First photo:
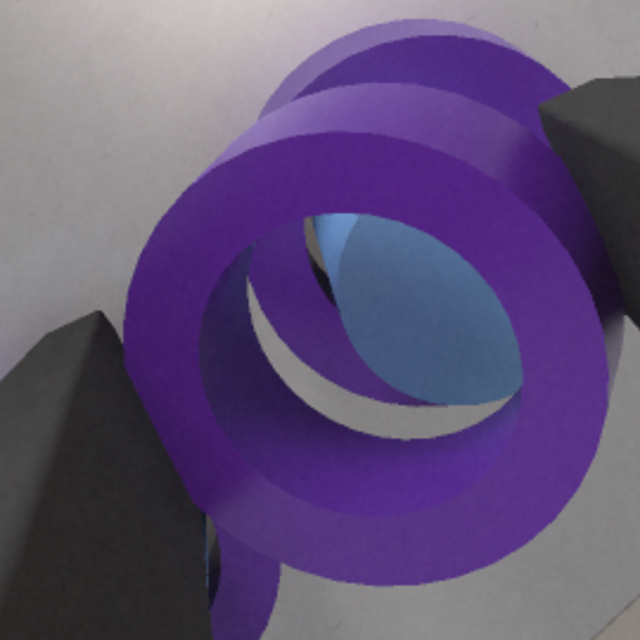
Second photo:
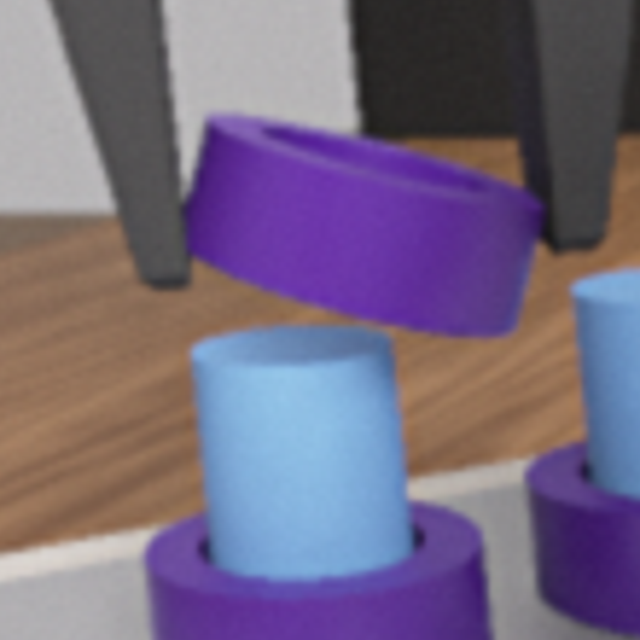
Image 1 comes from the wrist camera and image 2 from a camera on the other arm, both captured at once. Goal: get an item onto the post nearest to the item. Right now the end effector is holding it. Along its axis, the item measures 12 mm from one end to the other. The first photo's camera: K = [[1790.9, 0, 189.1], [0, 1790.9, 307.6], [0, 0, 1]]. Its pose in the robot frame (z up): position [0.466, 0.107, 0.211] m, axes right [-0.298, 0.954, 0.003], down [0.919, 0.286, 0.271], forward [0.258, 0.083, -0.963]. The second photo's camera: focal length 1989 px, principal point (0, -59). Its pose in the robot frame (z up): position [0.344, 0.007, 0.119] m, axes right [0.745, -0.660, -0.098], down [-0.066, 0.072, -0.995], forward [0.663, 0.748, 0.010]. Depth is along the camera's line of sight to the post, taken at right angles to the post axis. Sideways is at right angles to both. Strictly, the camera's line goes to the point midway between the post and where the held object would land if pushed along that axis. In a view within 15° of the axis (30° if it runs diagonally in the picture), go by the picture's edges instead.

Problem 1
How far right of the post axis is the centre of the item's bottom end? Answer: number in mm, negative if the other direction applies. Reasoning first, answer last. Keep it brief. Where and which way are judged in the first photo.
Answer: Leading end at (393, 302), post at (465, 283)
Gap along the axis ≈ 6.3 mm
Pushed straight on, it lands at (384, 280)
Its miss has a component of 71.3 px left
Scale that way ≈ 13.13 px/mm
Offset = 71.3 / 13.13 = 5.4 mm
So: -5.4
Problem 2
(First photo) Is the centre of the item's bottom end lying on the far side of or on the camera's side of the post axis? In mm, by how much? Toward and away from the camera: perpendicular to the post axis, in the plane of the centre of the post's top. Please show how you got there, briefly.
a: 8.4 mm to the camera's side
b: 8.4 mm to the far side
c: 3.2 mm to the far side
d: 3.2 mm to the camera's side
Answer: The first photo: leading end at (393, 302), post at (465, 283)
The second photo: leading end at (343, 282), post at (291, 345)
Let g be the gap along the axis, d the offset away from the first photo's camera, and s the offset to the right in the first photo
s ≈ -5.4 mm
In the first photo it looks -1.5 mm out along the axis: 0.3 g + 0.95 d + 0.06 s = -1.5
In the second photo it looks 5.6 mm out along the axis: 0.98 g + 0.2 d - 0.01 s = 5.6
Solving: g = 6.3 mm, d = -3.2 mm
So: d
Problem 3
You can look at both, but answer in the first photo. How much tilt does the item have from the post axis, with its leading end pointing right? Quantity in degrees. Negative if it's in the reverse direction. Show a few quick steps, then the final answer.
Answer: Leading end at (393, 302)
10 mm back along its center line: (363, 355)
If it were straight, that would be at (410, 341)
The difference has a component of 47.9 px left
At about 14.71 px/mm, that's 47.9 / 14.71 = 3.3 mm
Its back end leans asin(3.3 / 10) = 19° that way, so its leading end points right
So: 19
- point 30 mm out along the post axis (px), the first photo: (540, 411)
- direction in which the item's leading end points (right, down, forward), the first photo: [0.30, -0.37, 0.88]
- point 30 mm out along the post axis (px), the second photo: (261, 42)
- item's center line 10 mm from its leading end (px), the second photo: (368, 182)
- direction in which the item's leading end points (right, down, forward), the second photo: [-0.23, 0.97, 0.05]
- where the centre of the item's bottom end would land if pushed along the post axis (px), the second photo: (350, 346)
